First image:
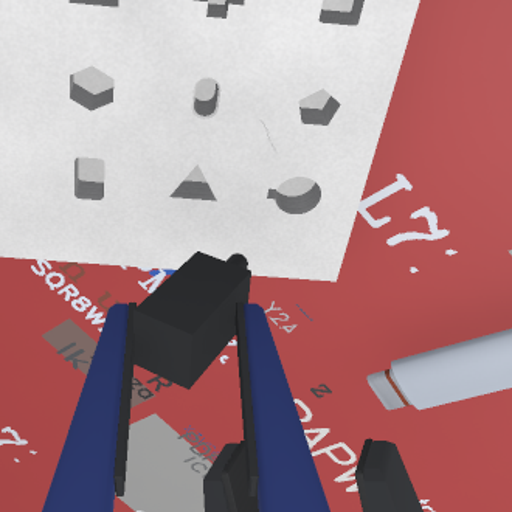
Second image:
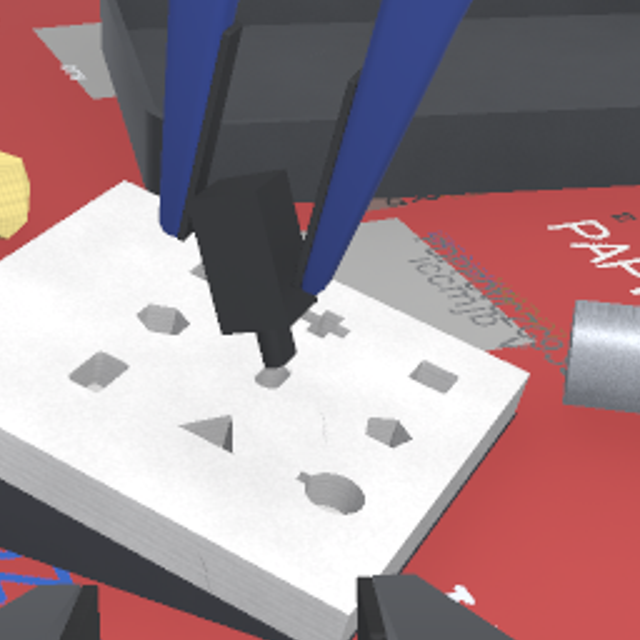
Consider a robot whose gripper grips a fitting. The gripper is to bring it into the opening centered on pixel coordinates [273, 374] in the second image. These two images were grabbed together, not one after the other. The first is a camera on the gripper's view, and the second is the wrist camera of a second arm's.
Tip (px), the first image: (238, 268)
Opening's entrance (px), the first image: (206, 98)
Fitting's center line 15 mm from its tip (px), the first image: (198, 311)
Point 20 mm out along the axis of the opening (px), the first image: (208, 155)
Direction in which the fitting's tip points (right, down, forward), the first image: [0.52, -0.41, 0.75]
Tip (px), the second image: (281, 360)
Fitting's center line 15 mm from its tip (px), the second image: (256, 263)
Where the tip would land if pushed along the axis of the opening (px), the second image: (250, 466)
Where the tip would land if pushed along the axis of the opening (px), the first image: (233, 204)
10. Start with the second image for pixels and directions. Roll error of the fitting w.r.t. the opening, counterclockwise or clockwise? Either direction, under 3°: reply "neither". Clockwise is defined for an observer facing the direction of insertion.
Counterclockwise
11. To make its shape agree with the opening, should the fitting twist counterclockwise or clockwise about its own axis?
Clockwise
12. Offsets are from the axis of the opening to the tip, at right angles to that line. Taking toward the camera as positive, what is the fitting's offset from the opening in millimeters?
26 mm
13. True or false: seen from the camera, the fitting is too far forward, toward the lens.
True
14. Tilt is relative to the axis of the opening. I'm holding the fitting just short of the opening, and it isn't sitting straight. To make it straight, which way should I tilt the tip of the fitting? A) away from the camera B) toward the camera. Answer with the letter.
A
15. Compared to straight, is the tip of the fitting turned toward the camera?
Yes
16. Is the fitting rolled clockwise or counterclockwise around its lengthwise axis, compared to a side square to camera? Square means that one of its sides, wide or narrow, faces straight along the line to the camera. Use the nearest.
Clockwise
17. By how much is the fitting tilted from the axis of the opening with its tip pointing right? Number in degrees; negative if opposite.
29
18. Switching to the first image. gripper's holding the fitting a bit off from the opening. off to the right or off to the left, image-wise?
to the right
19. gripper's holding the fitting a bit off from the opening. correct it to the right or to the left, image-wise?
to the left
